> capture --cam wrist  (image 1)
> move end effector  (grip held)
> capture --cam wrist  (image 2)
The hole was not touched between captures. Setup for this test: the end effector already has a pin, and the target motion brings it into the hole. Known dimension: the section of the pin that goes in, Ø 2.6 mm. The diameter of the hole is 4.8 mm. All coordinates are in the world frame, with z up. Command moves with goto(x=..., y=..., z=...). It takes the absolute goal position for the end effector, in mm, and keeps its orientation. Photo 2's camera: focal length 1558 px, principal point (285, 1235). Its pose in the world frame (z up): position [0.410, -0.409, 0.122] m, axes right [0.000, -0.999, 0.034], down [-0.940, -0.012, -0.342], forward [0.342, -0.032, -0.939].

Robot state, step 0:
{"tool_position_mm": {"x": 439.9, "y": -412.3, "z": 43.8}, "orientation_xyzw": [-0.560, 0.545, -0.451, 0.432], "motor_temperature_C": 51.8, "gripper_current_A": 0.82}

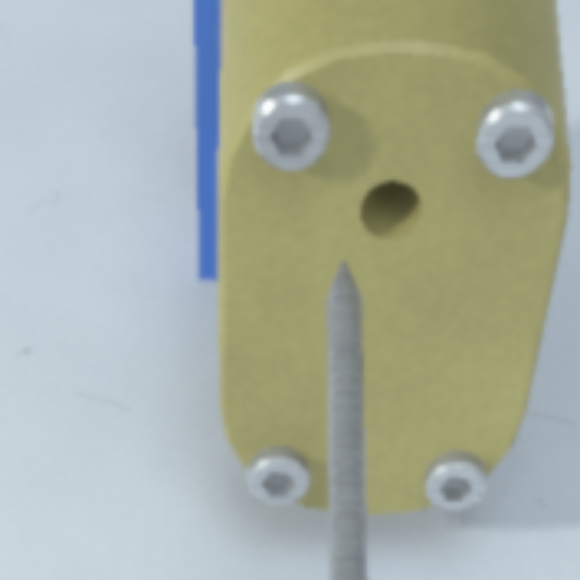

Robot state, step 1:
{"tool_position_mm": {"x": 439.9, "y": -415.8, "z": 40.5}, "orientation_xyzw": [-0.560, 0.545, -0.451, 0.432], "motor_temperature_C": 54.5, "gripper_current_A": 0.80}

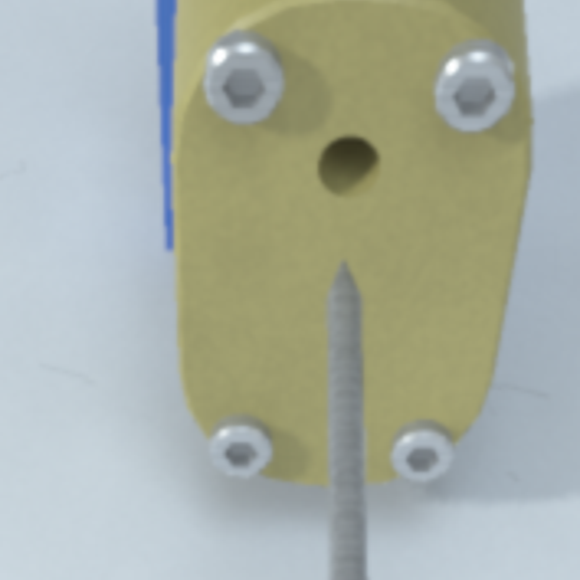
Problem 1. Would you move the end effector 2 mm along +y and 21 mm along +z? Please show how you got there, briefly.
Now at {"x": 439.9, "y": -415.8, "z": 40.5}
Move by {"x": 0.0, "y": 2.0, "z": 21.0}
x: 439.9 + 0.0 = 439.9
y: -415.8 + 2.0 = -413.8
z: 40.5 + 21.0 = 61.5
=> goto(x=439.9, y=-413.8, z=61.5)
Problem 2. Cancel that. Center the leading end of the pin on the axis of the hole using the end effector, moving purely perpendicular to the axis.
goto(x=439.9, y=-416.4, z=40.2)
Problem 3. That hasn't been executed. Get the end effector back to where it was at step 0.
goto(x=439.9, y=-412.3, z=43.8)
